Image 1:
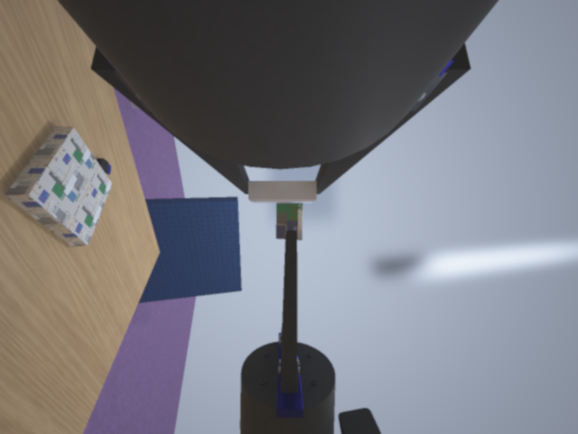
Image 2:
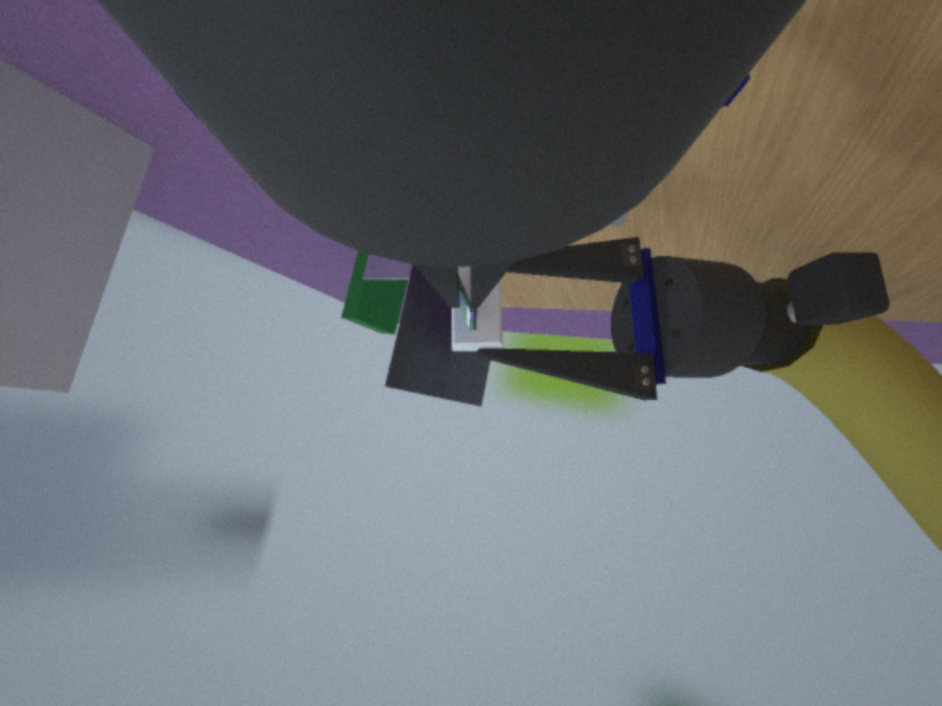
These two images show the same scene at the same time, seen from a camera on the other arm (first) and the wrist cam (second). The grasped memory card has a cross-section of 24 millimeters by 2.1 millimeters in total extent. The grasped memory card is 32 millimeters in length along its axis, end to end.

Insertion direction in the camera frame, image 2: [0.02, 0.18, 0.98]
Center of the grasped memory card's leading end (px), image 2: [463, 311]
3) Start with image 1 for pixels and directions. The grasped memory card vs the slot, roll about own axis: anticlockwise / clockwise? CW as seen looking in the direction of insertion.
Anticlockwise
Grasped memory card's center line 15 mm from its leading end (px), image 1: [289, 220]
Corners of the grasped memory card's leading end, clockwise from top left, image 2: [454, 293], [458, 292], [473, 329], [469, 330]
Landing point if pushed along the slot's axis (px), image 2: [463, 311]
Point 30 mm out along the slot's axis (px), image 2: [474, 289]
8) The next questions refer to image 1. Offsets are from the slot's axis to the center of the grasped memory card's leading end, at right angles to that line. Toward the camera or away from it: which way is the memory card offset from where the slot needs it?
Away
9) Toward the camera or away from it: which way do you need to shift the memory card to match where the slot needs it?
Toward
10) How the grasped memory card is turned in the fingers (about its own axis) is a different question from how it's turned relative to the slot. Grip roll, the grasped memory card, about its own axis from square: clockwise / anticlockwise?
Anticlockwise
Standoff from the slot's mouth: 0.4 mm
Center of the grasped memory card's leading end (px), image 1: [289, 203]
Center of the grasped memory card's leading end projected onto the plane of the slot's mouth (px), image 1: [289, 202]
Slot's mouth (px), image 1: [287, 202]
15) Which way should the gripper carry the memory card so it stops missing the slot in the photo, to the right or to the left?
It should carry it to the left.
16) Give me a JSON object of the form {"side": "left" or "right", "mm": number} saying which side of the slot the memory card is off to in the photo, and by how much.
{"side": "right", "mm": 1.6}
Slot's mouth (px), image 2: [473, 308]
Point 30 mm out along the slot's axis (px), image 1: [287, 237]
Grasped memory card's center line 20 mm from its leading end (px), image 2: [463, 299]
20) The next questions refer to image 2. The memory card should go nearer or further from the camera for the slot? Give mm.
Further, 1.8 mm.
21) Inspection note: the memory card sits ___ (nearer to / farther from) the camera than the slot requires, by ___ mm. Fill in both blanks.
Nearer to, 1.8 mm
